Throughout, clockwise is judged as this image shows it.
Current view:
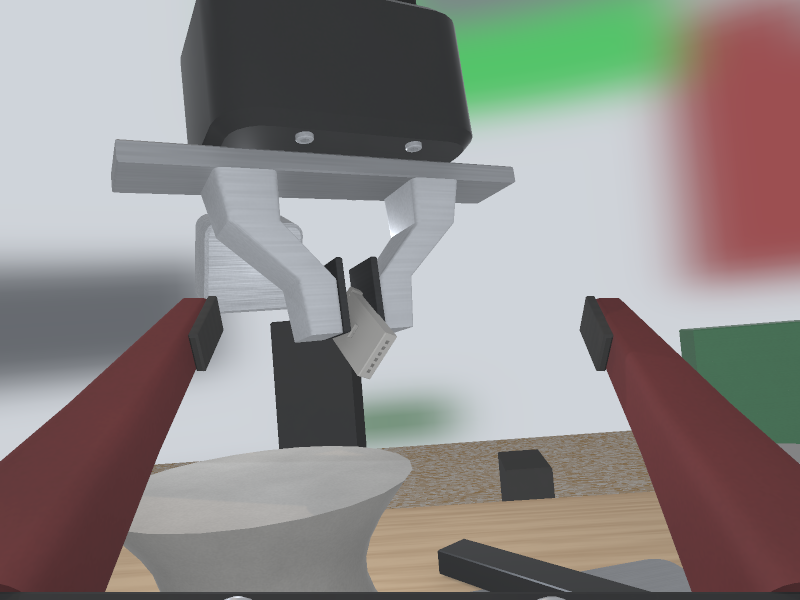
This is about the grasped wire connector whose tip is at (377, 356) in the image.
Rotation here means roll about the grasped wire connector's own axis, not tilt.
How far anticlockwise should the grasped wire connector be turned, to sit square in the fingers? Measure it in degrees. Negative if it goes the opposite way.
23
